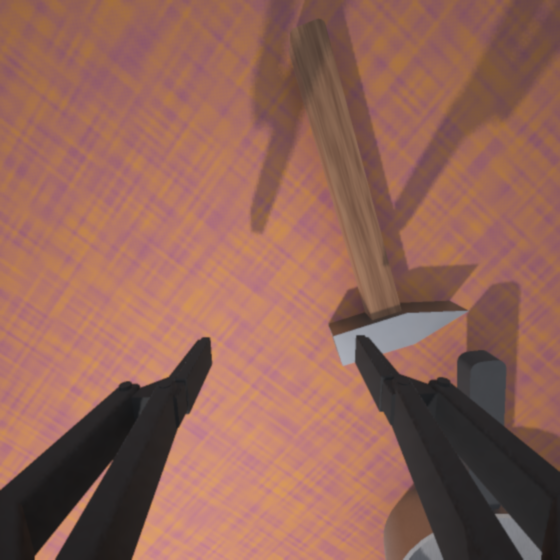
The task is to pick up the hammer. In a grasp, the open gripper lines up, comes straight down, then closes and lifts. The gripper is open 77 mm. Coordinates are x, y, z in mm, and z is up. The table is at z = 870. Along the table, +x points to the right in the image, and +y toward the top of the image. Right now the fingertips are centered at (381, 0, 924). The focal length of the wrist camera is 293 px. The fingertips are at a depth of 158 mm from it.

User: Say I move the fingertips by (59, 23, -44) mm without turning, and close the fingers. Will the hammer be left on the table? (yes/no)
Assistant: no

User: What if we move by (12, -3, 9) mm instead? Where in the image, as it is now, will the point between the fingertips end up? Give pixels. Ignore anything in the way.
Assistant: (306, 362)

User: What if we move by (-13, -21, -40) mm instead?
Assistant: (263, 351)

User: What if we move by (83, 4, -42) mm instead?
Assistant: (405, 316)

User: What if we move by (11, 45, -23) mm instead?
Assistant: (301, 260)
